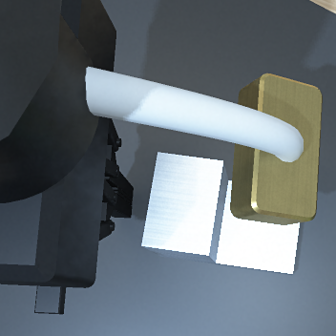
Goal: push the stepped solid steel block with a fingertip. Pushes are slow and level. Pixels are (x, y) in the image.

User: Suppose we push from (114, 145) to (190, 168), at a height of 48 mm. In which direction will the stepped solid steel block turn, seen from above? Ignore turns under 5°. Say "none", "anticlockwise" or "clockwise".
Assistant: clockwise

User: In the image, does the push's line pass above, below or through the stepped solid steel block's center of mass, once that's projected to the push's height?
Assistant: Above it

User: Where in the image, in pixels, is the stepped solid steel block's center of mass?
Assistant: (204, 215)

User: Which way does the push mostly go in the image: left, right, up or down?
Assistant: right
